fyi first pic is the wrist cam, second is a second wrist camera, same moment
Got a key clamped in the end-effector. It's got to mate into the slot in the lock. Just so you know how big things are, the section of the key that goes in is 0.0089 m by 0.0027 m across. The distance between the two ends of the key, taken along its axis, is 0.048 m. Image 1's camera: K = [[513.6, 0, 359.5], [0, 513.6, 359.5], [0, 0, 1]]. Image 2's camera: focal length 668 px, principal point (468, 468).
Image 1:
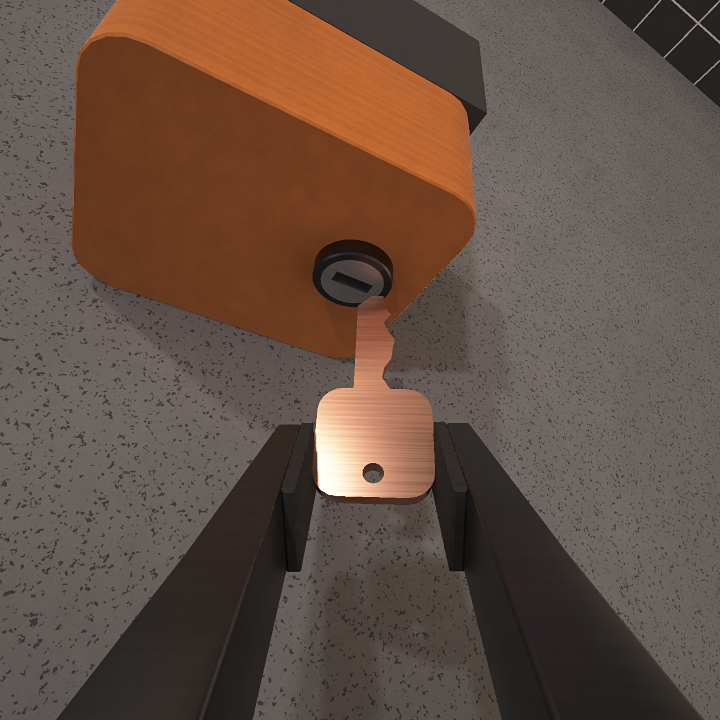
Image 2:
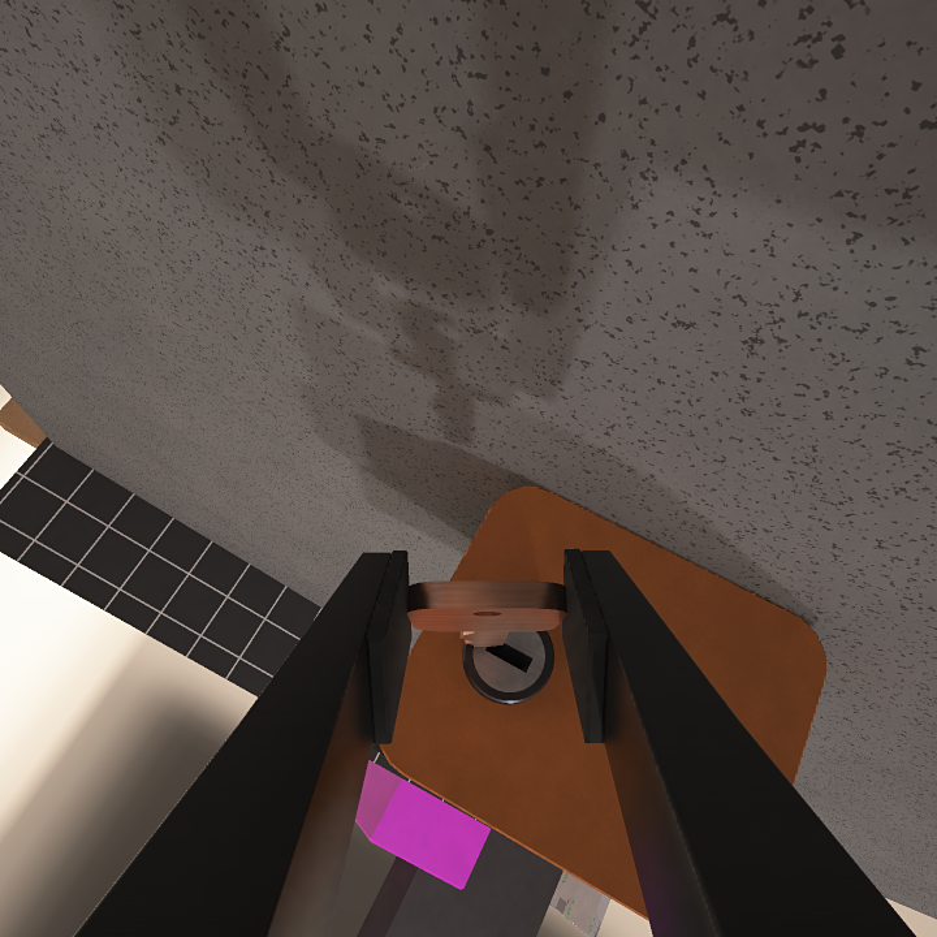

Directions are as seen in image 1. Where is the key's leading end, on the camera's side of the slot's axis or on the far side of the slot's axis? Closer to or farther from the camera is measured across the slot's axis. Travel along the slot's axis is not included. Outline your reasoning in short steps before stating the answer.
Tip at (377, 300), slot at (352, 282)
Gap along the axis ≈ 2.9 mm
Pushed straight in, it lands at (378, 290)
Its miss has a component of 5.7 px away from the camera
Scale that way ≈ 2.82 px/mm
Offset = 5.7 / 2.82 = 2.0 mm
Answer: Far side
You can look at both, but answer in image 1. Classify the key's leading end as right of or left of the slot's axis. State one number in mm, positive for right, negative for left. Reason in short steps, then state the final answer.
Tip at (377, 300), slot at (352, 282)
Gap along the axis ≈ 2.9 mm
Pushed straight in, it lands at (378, 290)
Its miss has a component of 26.6 px right
Scale that way ≈ 4.22 px/mm
Offset = 26.6 / 4.22 = 6.3 mm
Answer: 6.3
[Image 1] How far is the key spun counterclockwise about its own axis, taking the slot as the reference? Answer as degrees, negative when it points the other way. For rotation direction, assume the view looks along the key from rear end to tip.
28
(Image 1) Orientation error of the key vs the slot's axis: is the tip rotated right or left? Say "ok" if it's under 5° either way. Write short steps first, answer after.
Tip at (377, 300)
30 mm back along its center line: (374, 412)
If it were straight, that would be at (369, 413)
The difference has a component of 4.7 px right
At about 4.93 px/mm, that's 4.7 / 4.93 = 1.0 mm
Its rear end leans asin(1.0 / 30) = 2° that way, so its tip points left
Answer: ok
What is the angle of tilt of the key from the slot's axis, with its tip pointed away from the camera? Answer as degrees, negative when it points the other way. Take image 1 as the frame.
1
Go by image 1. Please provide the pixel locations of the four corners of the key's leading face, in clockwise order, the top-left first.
(371, 296), (383, 296), (383, 303), (371, 303)
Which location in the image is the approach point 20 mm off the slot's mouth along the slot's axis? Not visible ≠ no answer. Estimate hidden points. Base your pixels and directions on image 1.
(344, 352)
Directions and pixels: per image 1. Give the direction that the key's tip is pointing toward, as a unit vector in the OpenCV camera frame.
[0.04, -0.82, 0.57]
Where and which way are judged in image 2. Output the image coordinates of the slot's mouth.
(509, 654)
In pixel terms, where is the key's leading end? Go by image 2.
(480, 639)
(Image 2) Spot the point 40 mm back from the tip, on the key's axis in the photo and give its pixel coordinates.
(486, 605)
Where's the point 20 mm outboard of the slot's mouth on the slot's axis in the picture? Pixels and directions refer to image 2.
(519, 640)
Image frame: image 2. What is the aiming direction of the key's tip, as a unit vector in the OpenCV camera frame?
[-0.01, 0.37, 0.93]
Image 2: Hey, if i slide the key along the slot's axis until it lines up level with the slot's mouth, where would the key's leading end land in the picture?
(479, 642)
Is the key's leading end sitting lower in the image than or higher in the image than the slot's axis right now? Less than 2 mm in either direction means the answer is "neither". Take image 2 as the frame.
Higher
